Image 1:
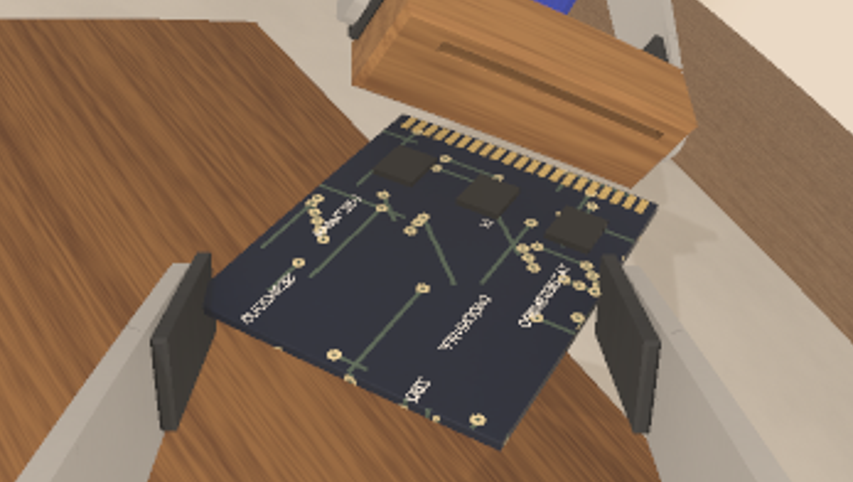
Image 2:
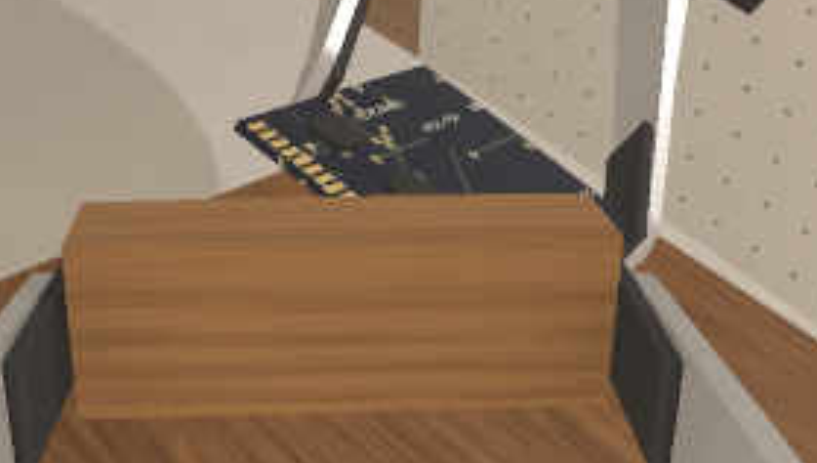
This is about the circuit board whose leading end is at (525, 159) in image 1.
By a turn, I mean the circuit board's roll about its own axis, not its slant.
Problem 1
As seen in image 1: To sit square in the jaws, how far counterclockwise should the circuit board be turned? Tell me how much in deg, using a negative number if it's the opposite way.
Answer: 3

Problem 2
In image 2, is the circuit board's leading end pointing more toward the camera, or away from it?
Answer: toward
